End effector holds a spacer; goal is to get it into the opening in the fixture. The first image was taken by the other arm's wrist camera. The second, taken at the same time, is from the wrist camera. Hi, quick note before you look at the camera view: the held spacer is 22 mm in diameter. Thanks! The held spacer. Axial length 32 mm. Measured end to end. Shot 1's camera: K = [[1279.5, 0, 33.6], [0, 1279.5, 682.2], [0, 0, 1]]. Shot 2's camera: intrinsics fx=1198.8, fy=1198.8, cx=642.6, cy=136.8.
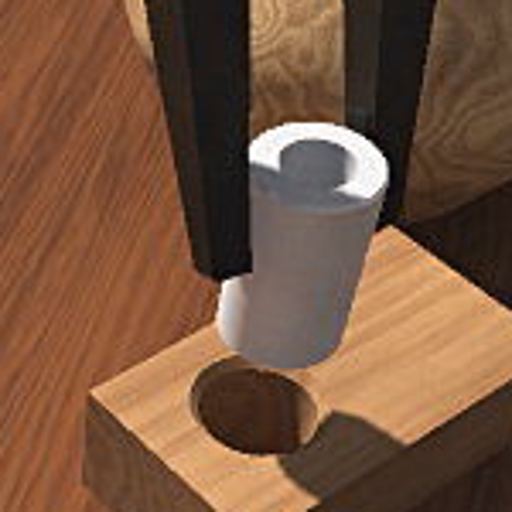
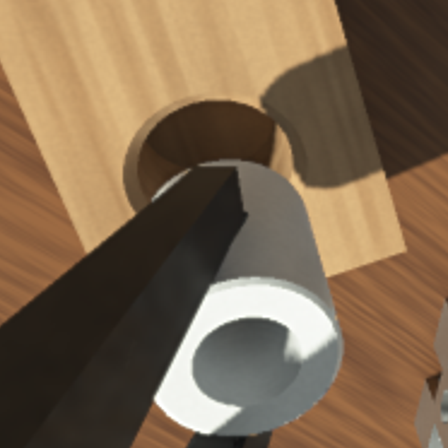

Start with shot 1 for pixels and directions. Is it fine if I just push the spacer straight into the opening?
Yes. It's lined up and straight, so push it straight in.
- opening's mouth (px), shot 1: (260, 404)
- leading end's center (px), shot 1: (279, 324)
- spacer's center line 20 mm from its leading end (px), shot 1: (302, 228)
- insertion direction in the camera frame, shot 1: [-0.02, 0.54, 0.84]
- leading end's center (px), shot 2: (227, 231)
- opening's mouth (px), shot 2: (217, 172)
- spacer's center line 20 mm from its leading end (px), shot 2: (239, 308)
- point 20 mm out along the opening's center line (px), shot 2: (227, 236)
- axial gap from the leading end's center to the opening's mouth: 19.0 mm
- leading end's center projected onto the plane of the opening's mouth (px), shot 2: (217, 171)
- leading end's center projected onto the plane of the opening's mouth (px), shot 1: (260, 403)
